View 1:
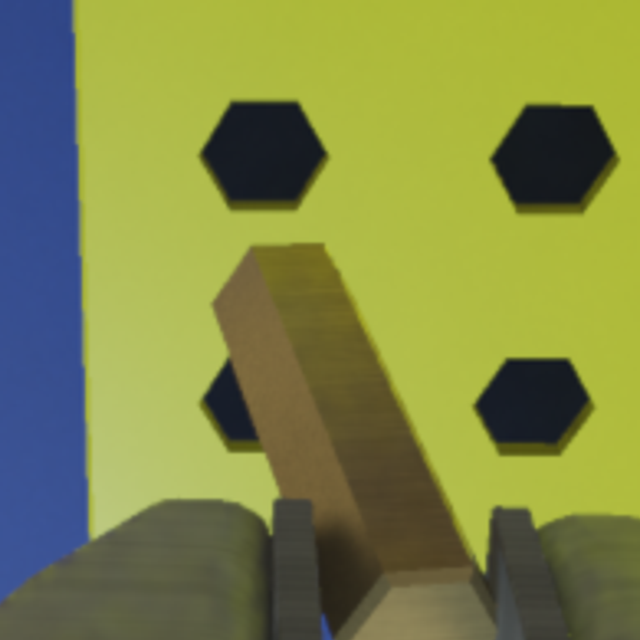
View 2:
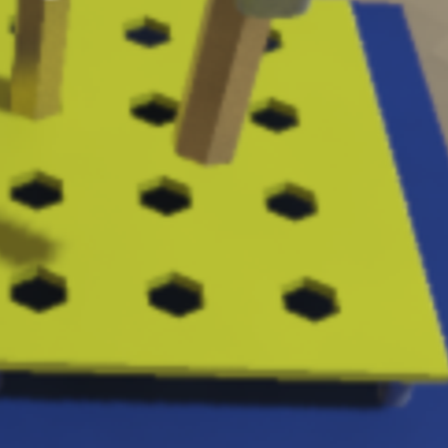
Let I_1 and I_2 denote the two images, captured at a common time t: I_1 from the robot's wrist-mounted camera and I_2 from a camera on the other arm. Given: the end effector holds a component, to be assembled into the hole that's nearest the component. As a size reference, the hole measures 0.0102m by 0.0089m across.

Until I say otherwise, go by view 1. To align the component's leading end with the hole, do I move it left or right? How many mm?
Left, 1 mm

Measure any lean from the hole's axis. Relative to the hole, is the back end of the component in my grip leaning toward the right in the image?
Yes

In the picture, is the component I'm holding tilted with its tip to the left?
Yes

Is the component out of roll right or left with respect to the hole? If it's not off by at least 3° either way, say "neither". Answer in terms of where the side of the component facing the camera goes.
neither

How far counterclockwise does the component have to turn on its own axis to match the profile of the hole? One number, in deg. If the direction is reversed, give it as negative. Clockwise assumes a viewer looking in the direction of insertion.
1.8

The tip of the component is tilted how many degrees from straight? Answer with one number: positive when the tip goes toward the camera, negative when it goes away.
+7.0°
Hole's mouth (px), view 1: x=264, y=156
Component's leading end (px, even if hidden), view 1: x=281, y=296
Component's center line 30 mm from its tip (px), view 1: x=390, y=560
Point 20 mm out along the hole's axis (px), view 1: x=266, y=254
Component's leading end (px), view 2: x=200, y=152
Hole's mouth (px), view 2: x=175, y=294
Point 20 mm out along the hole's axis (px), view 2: x=193, y=195
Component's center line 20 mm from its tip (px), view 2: x=235, y=23
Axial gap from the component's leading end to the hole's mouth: 27 mm
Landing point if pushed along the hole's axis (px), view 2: x=175, y=290
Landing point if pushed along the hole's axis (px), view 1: x=275, y=157
